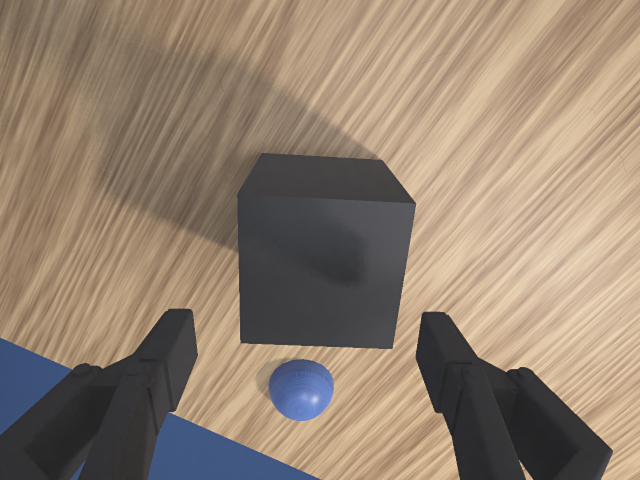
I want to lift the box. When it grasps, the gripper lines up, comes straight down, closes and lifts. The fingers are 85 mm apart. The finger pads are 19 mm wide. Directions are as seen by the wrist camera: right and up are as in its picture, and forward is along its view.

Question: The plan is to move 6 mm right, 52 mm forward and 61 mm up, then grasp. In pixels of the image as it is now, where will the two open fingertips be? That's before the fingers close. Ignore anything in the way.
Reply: (239, 189) and (405, 192)

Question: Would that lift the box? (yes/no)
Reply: yes
